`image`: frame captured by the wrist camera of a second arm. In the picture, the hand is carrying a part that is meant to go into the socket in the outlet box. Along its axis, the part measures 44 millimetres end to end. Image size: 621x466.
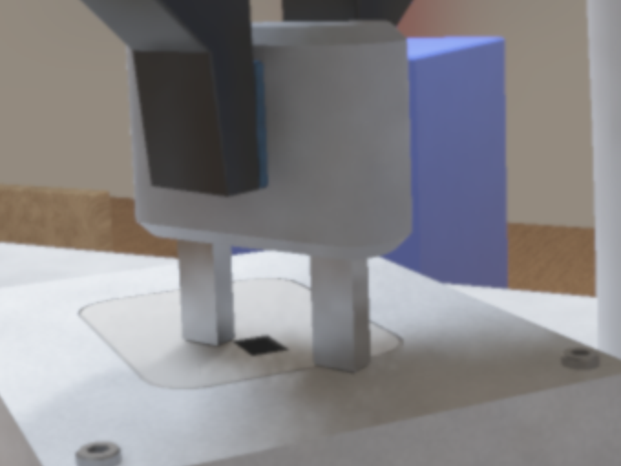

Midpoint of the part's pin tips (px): (272, 353)
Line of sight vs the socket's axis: 73°
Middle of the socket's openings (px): (231, 325)
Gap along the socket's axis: 0.2 mm
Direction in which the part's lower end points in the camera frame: [0.04, 0.99, 0.13]
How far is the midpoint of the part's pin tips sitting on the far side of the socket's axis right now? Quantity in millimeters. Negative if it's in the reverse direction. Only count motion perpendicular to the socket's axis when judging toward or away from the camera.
-14.6
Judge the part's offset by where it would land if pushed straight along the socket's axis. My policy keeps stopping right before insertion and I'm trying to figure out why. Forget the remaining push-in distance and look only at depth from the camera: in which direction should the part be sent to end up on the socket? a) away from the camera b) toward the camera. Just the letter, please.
a
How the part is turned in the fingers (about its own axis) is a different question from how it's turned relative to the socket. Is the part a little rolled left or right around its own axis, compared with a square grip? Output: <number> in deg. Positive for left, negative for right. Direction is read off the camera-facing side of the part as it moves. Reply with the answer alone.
-8
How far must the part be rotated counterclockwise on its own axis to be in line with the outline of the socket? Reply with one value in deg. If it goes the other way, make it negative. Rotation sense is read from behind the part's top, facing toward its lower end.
-31
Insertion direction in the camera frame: [0.04, 0.99, 0.13]
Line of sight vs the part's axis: 72°
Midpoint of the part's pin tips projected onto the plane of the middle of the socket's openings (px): (272, 354)
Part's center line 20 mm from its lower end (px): (266, 207)
